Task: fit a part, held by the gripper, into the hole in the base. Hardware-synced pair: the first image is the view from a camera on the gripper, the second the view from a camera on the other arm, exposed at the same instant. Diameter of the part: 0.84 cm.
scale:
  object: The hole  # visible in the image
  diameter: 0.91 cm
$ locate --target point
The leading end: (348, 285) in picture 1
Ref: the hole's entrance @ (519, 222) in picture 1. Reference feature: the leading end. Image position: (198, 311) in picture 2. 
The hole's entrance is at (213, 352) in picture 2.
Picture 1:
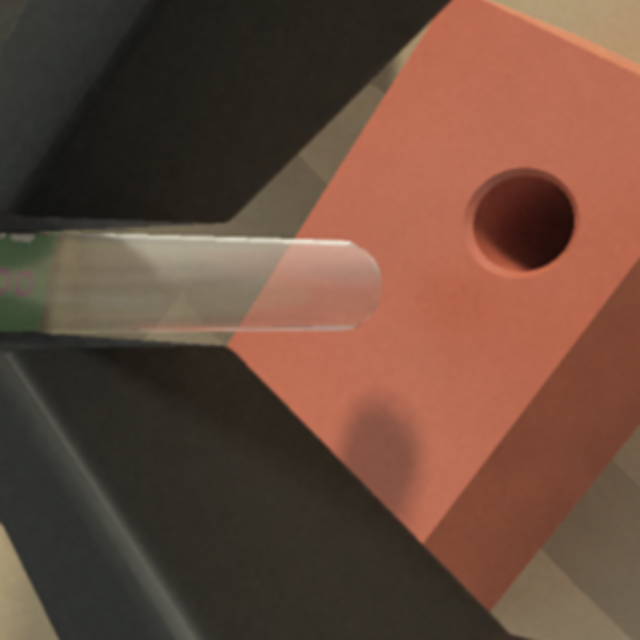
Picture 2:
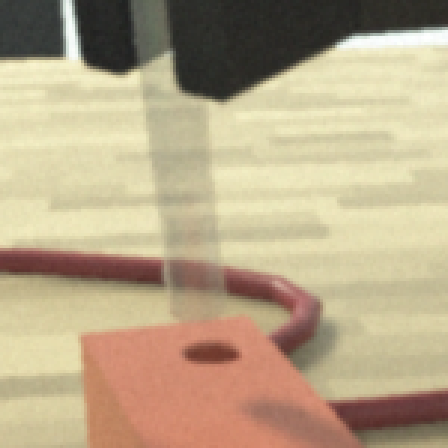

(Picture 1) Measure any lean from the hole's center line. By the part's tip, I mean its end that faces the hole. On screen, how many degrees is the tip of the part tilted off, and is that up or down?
6°, up
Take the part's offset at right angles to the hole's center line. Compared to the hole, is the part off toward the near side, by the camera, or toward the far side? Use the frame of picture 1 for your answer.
Toward the far side, 9.1 mm.
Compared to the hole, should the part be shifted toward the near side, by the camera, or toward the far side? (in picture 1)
Toward the near side, 9.1 mm.
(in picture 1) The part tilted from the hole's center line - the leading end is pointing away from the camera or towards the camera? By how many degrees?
Towards, 10°
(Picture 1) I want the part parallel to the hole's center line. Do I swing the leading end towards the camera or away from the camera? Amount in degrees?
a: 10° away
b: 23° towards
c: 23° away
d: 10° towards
a
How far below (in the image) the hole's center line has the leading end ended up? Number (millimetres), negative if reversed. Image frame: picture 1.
+8.5
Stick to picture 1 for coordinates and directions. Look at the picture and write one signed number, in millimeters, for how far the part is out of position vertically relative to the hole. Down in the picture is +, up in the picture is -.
+8.5 mm
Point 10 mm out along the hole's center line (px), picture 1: (465, 211)
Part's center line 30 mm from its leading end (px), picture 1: (94, 283)
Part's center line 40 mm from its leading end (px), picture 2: (167, 29)
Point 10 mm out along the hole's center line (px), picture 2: (211, 289)
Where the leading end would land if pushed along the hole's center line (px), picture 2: (200, 381)
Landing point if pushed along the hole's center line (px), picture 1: (407, 293)
